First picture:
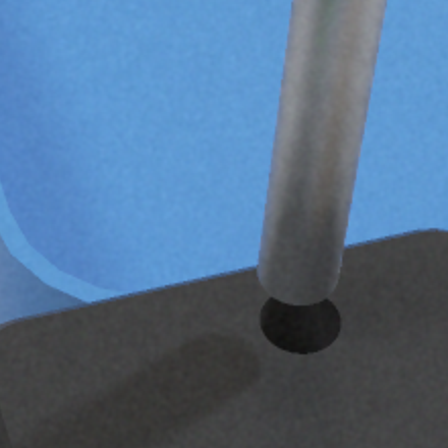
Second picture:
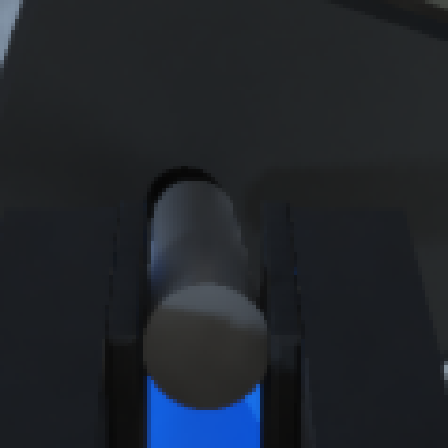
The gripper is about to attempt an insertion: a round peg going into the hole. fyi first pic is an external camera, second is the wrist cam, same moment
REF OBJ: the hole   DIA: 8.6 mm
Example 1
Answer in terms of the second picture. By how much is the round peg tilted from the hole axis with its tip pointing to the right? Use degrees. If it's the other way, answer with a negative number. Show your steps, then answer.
Tip at (194, 220)
50 mm back along its center line: (201, 290)
If it were straight, that would be at (191, 337)
The difference has a component of 9.9 px to the right
At about 12.82 px/mm, that's 9.9 / 12.82 = 0.8 mm
Its tail end leans asin(0.8 / 50) = 1° that way, so its tip points to the left
Answer: -1

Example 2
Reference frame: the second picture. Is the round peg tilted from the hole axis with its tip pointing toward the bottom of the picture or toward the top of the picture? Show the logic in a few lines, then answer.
Tip at (194, 220)
50 mm back along its center line: (201, 290)
If it were straight, that would be at (191, 337)
The difference has a component of 46.3 px toward the top of the picture
At about 12.49 px/mm, that's 46.3 / 12.49 = 3.7 mm
Its tail end leans asin(3.7 / 50) = 4° that way, so its tip points toward the bottom of the picture
Answer: Down

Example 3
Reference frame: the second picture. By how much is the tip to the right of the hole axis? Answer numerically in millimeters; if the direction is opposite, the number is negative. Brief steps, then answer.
Tip at (194, 220), hole at (185, 206)
Gap along the axis ≈ 9.2 mm
Pushed straight in, it lands at (194, 204)
Its miss has a component of 9.7 px to the right
Scale that way ≈ 9.4 px/mm
Offset = 9.7 / 9.4 = 1.0 mm
Answer: 1.0

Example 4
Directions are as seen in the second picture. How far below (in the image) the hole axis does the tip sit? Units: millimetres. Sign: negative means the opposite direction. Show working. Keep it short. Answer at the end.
Tip at (194, 220), hole at (185, 206)
Gap along the axis ≈ 9.2 mm
Pushed straight in, it lands at (194, 204)
Its miss has a component of 1.1 px toward the top of the picture
Scale that way ≈ 9.25 px/mm
Offset = 1.1 / 9.25 = 0.1 mm
Answer: -0.1
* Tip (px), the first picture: (297, 271)
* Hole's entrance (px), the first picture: (300, 320)
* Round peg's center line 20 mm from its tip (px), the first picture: (315, 153)
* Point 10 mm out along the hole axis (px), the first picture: (305, 261)
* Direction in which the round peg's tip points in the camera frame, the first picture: [0.01, 0.66, 0.75]
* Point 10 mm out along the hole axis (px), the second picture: (184, 223)
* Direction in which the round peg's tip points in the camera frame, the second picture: [-0.02, -0.17, 0.99]
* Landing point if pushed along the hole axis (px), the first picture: (293, 326)

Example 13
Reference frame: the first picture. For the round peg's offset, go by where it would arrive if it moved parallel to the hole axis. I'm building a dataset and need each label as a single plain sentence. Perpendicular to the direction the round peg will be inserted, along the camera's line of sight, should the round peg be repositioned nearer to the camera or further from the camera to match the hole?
It should be repositioned further from the camera.

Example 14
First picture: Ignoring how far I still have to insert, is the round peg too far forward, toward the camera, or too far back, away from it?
It's too far forward.
